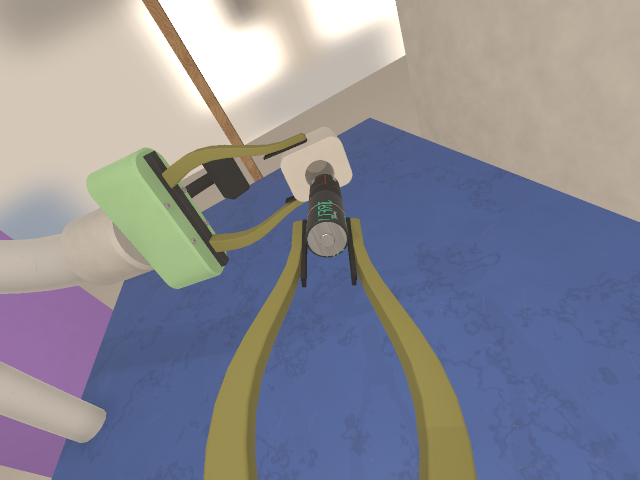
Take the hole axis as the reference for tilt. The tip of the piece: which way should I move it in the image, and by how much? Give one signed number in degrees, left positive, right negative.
5.4°
